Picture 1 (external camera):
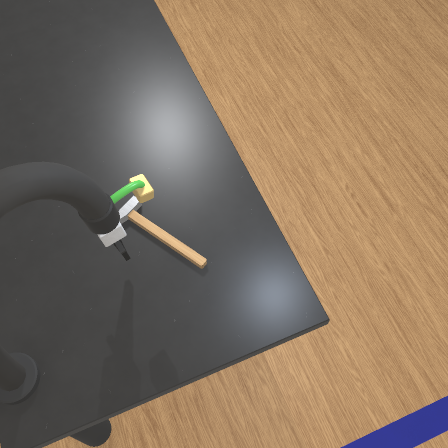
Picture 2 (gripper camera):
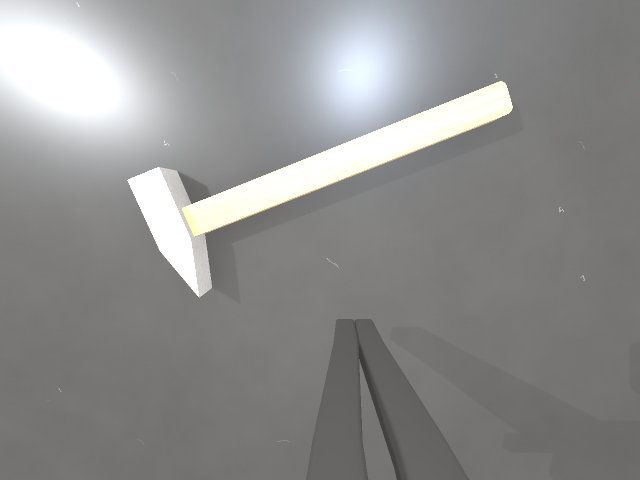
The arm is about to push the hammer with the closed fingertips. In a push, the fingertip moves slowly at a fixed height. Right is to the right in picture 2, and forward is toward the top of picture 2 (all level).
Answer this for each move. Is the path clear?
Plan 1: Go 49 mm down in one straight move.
No
